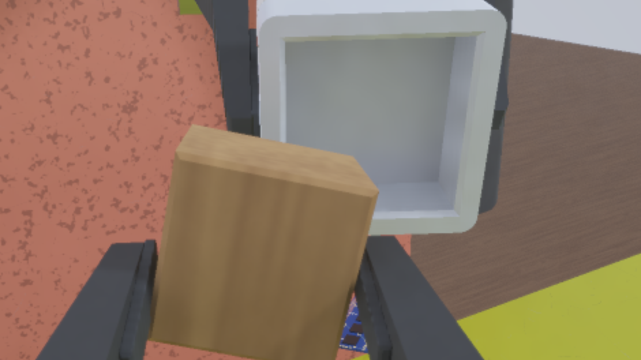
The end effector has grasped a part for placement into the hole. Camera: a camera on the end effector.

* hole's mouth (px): (375, 133)
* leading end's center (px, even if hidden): (257, 217)
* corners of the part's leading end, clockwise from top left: (196, 129), (346, 159), (312, 298), (173, 272)
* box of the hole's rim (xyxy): [285, 37, 478, 216]
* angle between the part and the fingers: 13 degrees
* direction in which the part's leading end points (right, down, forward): [0.00, -0.34, 0.94]
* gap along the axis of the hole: 14.0 mm
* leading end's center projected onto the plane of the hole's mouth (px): (256, 181)
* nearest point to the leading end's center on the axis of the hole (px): (390, 166)
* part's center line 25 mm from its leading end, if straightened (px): (260, 306)
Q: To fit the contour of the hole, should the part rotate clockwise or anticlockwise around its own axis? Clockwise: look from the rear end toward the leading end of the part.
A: anticlockwise
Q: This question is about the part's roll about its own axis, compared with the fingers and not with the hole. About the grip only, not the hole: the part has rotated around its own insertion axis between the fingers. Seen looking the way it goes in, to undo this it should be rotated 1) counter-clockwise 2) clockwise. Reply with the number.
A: 1
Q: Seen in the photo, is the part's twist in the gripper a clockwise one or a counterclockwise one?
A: It's a clockwise twist.
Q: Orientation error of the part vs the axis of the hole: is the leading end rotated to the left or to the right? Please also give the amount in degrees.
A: left, 2 degrees
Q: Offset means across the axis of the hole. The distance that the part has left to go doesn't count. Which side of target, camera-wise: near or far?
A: Far.
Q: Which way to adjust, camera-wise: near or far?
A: Near.
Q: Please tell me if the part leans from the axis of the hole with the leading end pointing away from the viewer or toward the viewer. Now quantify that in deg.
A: away, 12 degrees
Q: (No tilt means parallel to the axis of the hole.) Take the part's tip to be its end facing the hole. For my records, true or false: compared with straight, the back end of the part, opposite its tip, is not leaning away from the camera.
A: True
